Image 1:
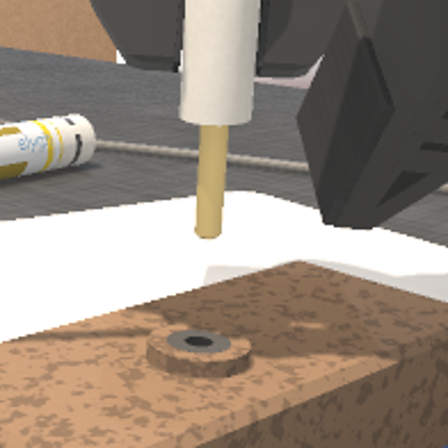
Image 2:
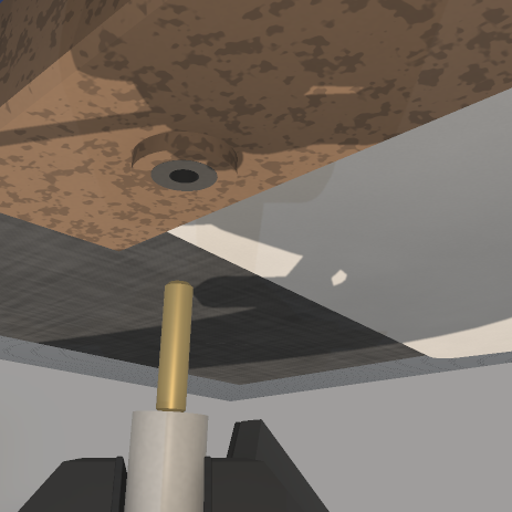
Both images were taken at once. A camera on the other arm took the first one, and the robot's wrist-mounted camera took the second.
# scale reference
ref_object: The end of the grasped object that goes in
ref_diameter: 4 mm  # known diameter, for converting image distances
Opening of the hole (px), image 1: (198, 341)
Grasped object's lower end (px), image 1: (207, 236)
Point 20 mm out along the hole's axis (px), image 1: (209, 217)
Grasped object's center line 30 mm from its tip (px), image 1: (220, 30)
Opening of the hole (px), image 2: (184, 176)
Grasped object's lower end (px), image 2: (179, 283)
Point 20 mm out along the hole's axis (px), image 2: (178, 304)
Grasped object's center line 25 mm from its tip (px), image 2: (166, 469)
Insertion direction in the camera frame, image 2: [0.03, -0.93, 0.37]
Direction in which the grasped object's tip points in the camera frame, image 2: [0.05, -0.95, 0.30]
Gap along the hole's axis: 0.0170 m
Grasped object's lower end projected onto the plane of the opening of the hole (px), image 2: (184, 175)
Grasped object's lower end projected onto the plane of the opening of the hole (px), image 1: (198, 341)

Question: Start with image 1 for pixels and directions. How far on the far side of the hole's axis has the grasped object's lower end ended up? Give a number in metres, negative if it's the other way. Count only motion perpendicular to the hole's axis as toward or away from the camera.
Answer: 0.0001

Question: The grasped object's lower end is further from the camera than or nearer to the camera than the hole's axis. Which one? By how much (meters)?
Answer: Further, 0.0001 m

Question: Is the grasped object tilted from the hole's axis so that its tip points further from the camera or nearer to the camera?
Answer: Further

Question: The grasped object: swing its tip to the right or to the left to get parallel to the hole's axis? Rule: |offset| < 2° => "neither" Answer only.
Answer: neither

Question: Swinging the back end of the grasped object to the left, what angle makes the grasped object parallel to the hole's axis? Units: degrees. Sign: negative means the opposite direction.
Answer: -1
